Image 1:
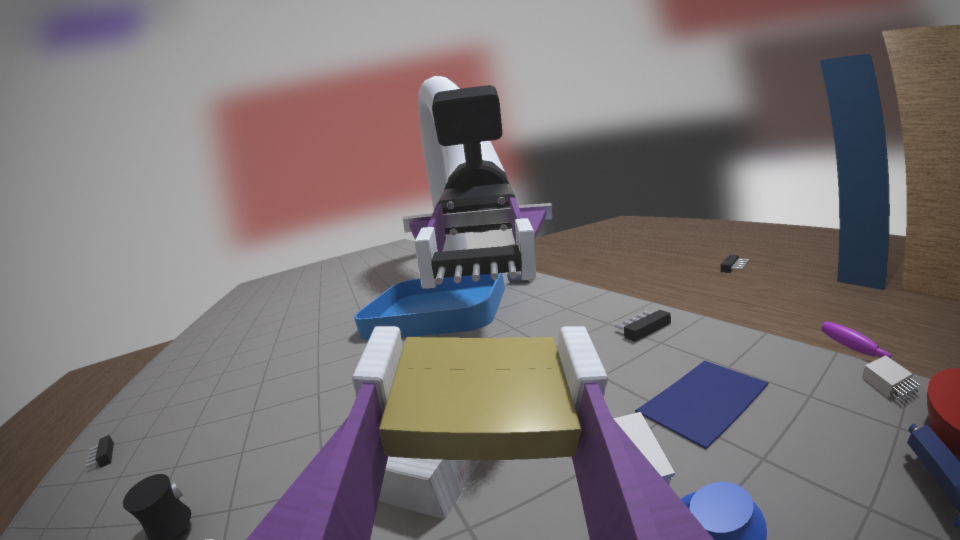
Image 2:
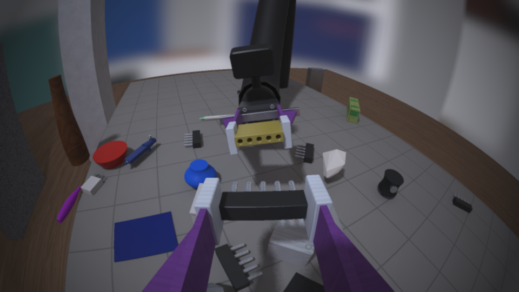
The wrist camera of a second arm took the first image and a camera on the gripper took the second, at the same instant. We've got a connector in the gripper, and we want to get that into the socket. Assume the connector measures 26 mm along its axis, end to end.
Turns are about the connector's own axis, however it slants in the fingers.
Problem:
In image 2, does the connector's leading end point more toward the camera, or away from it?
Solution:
Away
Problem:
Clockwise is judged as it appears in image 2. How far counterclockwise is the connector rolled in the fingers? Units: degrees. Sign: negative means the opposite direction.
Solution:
0.0
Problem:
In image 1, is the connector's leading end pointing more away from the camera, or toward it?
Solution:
Toward
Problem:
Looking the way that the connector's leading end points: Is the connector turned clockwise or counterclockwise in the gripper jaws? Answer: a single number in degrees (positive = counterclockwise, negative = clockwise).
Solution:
0.0
